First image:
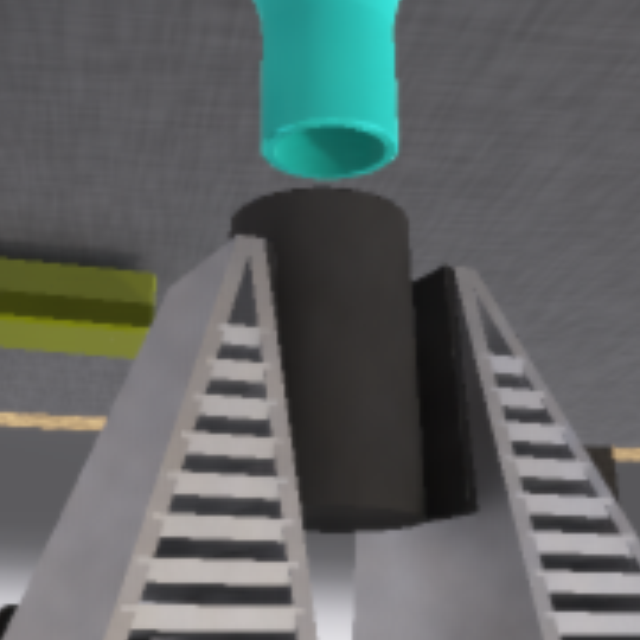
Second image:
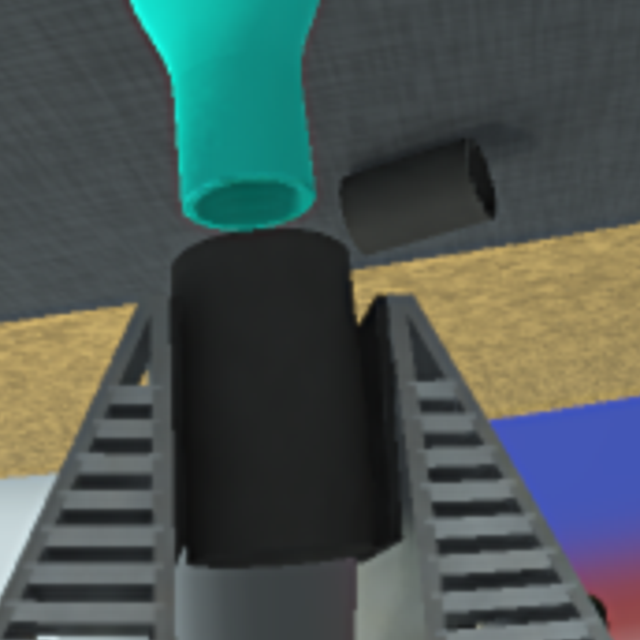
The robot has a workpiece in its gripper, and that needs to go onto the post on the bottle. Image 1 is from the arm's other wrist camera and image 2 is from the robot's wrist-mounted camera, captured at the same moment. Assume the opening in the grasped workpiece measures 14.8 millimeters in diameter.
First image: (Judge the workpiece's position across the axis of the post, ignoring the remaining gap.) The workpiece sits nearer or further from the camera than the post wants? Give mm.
Further, 1.7 mm.
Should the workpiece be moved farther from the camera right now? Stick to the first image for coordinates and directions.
No
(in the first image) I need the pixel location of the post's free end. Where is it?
[329, 152]
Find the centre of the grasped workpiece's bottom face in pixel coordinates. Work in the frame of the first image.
[318, 222]
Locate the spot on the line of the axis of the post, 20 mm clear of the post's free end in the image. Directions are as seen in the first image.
[332, 338]
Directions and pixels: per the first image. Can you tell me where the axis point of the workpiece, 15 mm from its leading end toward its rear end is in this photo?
[321, 364]
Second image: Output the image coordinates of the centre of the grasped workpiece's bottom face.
[260, 261]
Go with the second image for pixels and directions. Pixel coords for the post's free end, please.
[249, 204]
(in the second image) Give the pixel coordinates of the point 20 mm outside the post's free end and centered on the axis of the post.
[265, 390]
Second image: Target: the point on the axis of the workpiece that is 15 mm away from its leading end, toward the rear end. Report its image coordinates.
[271, 407]
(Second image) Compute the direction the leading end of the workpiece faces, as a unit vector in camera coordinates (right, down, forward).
[-0.04, -0.92, 0.39]
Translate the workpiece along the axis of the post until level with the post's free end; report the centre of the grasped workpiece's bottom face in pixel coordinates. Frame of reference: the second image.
[253, 196]
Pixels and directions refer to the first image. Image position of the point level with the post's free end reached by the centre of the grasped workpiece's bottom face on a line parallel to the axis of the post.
[317, 159]
